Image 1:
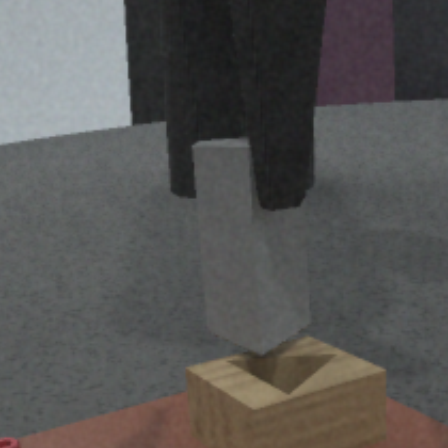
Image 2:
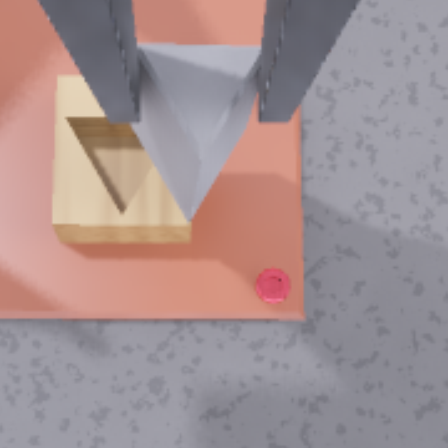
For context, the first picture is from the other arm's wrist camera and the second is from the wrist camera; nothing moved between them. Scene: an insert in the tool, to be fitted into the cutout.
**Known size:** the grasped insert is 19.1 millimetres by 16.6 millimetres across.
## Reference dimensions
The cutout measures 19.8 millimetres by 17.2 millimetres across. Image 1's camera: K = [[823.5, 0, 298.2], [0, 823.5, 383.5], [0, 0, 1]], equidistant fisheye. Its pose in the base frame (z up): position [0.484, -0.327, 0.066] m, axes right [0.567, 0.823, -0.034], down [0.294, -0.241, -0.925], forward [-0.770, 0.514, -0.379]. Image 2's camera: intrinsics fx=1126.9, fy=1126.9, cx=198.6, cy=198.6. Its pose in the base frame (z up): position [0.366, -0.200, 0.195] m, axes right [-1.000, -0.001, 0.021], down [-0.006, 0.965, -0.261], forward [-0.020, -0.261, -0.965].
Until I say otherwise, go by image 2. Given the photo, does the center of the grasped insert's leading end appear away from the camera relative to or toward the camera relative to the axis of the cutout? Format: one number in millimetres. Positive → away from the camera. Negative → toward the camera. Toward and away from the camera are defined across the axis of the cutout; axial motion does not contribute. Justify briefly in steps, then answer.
Image 2: lower end at (188, 159), cutout at (123, 149)
Image 1: lower end at (260, 339), cutout at (284, 368)
Let g be the gap along the axis, d the offset away from image 2's camera, and s the offset to the right in image 2
s ≈ 10.7 mm
In image 2 it looks -3.2 mm out along the axis: 0.31 g + 0.95 d - 0.09 s = -3.2
In image 1 it looks 5.3 mm out along the axis: 0.93 g - 0.21 d + 0.29 s = 5.3
Solving: g = 1.7 mm, d = -2.9 mm
Final answer: -2.9

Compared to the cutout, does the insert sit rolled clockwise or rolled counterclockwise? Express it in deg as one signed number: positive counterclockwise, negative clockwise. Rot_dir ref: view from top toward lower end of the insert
0

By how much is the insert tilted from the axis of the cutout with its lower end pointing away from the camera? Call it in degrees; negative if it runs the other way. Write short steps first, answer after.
Lower end at (188, 159)
30 mm back along its center line: (199, 96)
If it were straight, that would be at (191, 96)
The difference has a component of 0.6 px toward the camera
At about 6.78 px/mm, that's 0.6 / 6.78 = 0.1 mm
Its top leans asin(0.1 / 30) = 0° that way
Final answer: 0

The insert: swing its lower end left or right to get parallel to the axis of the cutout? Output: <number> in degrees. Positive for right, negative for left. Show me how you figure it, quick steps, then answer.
Lower end at (188, 159)
30 mm back along its center line: (199, 96)
If it were straight, that would be at (191, 96)
The difference has a component of 7.9 px right
At about 7.19 px/mm, that's 7.9 / 7.19 = 1.1 mm
Its top leans asin(1.1 / 30) = 2° that way, so its lower end points left
Final answer: 2

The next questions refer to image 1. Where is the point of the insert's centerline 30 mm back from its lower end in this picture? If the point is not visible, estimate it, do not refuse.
(248, 173)

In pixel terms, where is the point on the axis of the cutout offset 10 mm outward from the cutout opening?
(281, 312)

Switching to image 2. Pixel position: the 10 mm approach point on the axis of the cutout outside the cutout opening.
(120, 130)

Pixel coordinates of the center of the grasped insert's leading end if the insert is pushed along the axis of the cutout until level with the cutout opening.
(188, 162)

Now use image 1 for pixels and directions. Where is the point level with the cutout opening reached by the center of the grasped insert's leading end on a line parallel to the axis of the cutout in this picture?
(261, 348)

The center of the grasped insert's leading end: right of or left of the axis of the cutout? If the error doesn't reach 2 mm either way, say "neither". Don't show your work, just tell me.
Left

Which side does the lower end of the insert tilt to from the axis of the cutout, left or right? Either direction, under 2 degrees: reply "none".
none
